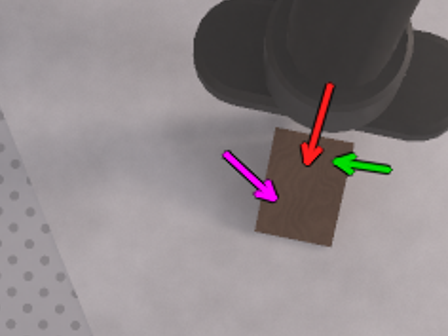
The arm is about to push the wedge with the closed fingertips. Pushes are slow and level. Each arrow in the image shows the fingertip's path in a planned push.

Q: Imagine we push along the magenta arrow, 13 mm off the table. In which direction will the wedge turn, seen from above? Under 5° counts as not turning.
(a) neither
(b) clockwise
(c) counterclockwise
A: c
